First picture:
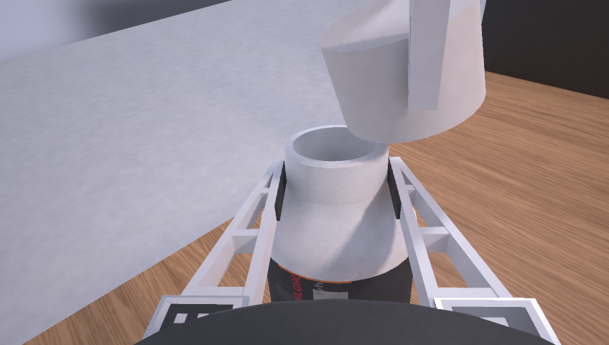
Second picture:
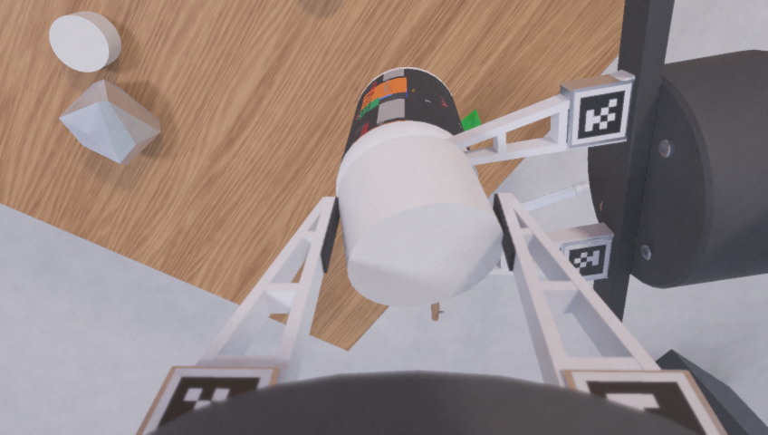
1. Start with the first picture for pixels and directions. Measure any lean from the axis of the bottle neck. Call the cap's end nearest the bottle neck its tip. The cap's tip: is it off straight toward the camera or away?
Away, by 11°.

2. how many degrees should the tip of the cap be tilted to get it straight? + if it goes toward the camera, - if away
+11°

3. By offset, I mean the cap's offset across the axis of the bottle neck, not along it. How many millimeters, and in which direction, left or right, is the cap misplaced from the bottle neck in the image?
20.2 mm, right

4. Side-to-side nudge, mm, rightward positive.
-20.2 mm

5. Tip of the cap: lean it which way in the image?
Left
